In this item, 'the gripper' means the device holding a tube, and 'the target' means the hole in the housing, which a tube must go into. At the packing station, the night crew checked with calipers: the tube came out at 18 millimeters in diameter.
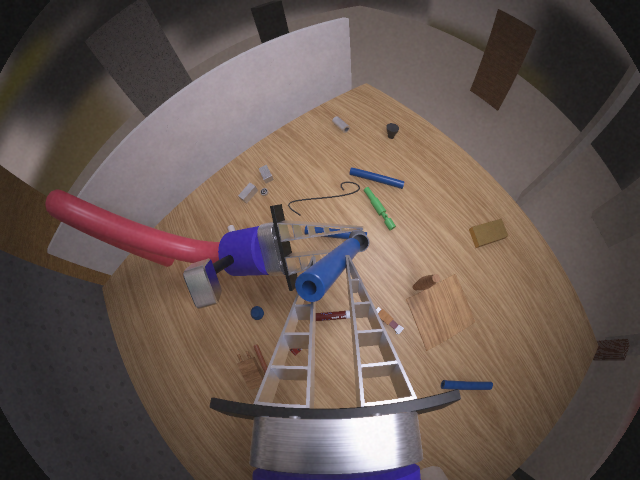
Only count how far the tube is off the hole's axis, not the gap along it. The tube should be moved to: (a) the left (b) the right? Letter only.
b

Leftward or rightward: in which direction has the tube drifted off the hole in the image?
Leftward

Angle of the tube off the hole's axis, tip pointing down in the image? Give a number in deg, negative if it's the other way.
1

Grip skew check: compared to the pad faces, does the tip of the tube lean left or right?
right

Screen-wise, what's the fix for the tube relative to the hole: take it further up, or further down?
Take it further up on the screen.

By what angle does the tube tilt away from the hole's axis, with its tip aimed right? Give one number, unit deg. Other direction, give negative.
14
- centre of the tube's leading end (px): (351, 246)
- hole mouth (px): (359, 242)
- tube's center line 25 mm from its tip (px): (346, 251)
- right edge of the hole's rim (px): (368, 243)
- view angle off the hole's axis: 12 deg
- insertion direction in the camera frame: [0.09, -0.18, 0.98]
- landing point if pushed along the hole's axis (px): (351, 245)
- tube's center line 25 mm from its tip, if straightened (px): (353, 252)
